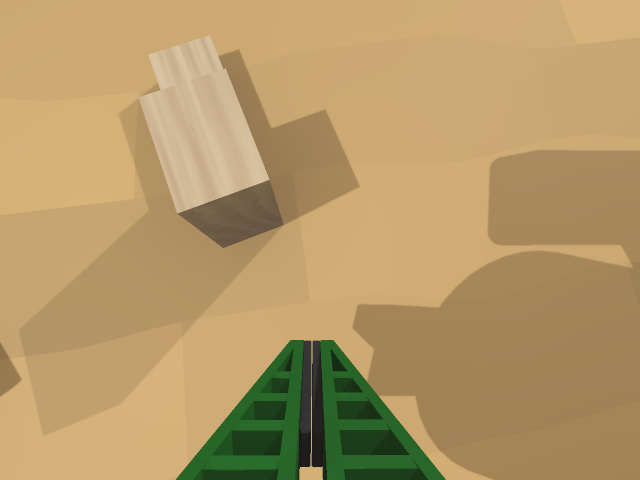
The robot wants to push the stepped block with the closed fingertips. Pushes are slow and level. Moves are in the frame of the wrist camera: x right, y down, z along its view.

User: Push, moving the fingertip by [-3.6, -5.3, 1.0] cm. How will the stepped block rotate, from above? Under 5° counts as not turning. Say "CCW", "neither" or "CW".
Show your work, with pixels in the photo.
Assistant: The push goes from [311, 353] to [197, 171].
In the photo, it goes mostly up.
The center of mass is at [217, 151]. Projected to the push's height, it's at [204, 129].
The push's line passes left of the center of mass.
Pushing up, left of the center of mass, turns it clockwise.
Answer: CW
